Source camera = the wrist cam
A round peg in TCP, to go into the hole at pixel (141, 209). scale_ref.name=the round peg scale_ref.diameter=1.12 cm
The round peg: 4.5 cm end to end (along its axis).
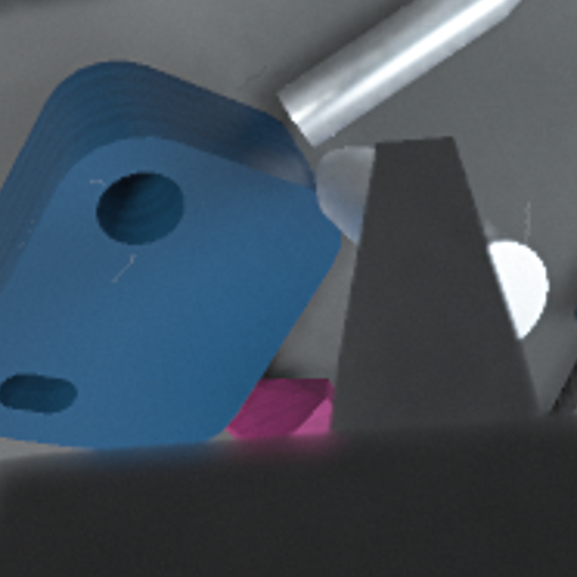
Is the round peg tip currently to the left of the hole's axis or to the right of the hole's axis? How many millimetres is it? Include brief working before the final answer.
Tip at (340, 174), hole at (141, 209)
Gap along the axis ≈ 7.4 mm
Pushed straight in, it lands at (323, 148)
Its miss has a component of 191.2 px right
Scale that way ≈ 7.13 px/mm
Offset = 191.2 / 7.13 = 26.8 mm
So: Right, 26.8 mm

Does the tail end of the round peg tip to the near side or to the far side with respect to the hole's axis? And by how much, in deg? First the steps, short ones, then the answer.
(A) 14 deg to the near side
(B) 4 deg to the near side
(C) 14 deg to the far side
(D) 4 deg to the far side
Tip at (340, 174)
10 mm back along its center line: (365, 194)
If it were straight, that would be at (364, 213)
The difference has a component of 15.0 px to the near side
At about 5.97 px/mm, that's 15.0 / 5.97 = 2.5 mm
Its tail end leans asin(2.5 / 10) = 14° that way, so its tip points to the far side
So: A

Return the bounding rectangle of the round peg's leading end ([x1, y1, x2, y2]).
[314, 148, 365, 199]

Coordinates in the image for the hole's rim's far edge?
(158, 240)

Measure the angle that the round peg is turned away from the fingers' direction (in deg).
28 deg

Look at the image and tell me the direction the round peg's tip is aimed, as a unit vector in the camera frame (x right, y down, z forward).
[-0.40, -0.24, 0.89]
